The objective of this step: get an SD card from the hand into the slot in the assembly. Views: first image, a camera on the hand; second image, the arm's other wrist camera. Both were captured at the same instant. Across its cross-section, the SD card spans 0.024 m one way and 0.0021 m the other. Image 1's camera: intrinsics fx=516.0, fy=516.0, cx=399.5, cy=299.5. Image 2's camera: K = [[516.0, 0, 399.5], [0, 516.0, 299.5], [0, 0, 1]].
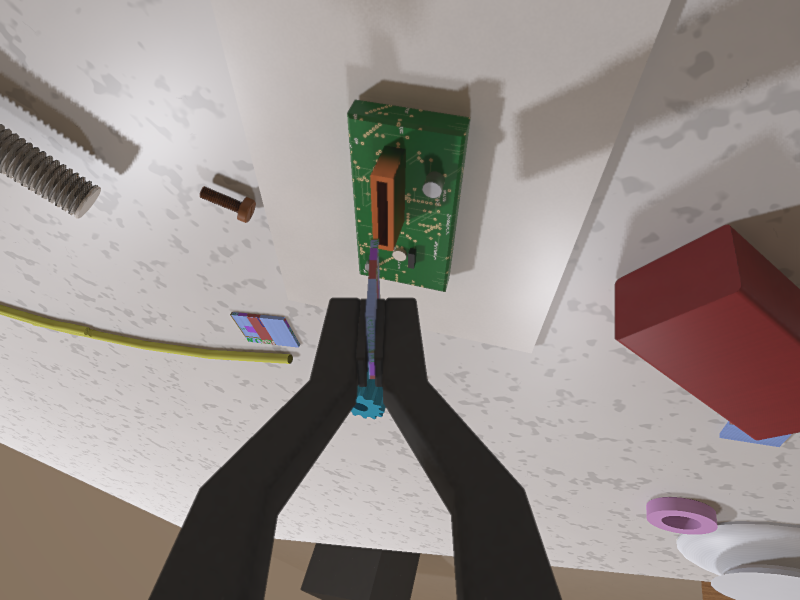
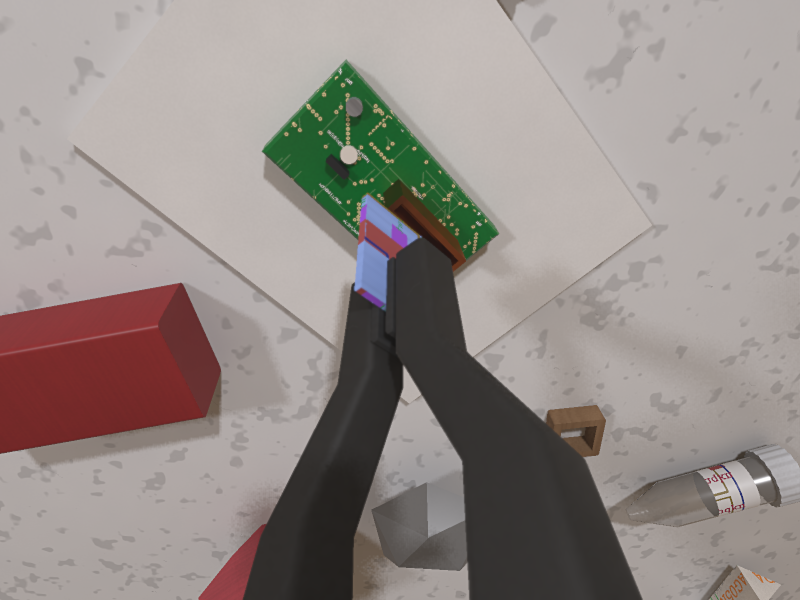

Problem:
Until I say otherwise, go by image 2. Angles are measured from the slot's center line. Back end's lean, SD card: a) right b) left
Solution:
b
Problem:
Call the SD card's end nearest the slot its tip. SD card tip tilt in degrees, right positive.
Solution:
8
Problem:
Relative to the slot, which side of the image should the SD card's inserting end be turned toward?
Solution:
Left
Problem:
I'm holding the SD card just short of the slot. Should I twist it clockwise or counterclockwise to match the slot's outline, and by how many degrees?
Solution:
Clockwise, 2 degrees.
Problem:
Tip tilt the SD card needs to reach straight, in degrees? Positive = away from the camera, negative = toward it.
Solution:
+15°
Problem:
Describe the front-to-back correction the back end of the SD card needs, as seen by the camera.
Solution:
Leaning toward the camera
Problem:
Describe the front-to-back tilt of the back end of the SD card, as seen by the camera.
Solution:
Leaning away from the camera
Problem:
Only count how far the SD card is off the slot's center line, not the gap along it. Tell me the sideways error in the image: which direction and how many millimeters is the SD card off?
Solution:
Left, 6.7 mm
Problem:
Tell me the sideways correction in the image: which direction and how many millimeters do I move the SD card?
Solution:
Right, 6.7 mm
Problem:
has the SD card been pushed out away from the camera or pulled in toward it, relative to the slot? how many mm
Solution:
pulled in toward the camera, 11.2 mm
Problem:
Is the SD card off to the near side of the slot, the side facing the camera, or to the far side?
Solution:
near
